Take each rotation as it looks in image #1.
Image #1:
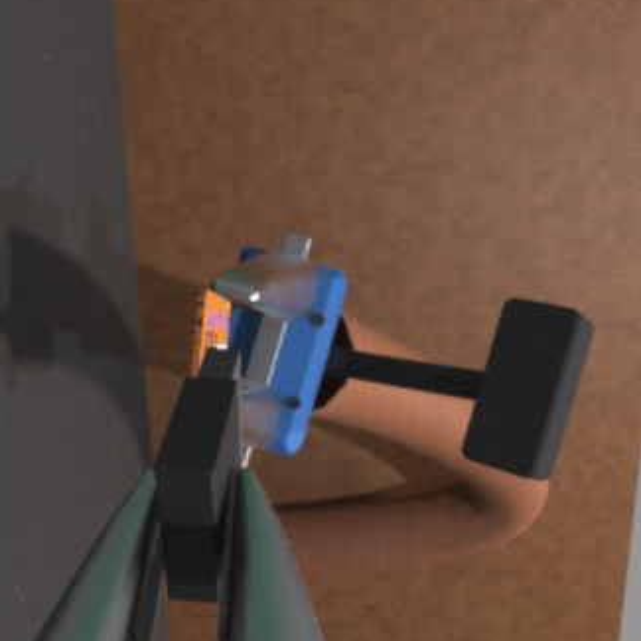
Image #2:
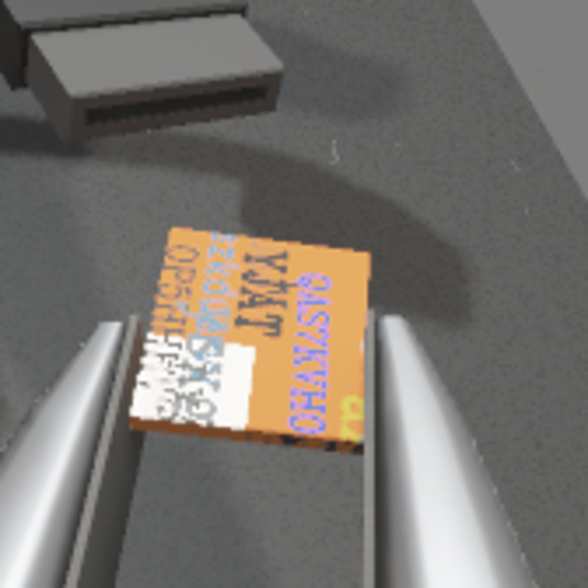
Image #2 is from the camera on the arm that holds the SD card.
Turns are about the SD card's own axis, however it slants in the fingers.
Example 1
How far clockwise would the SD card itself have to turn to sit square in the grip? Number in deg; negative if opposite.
10
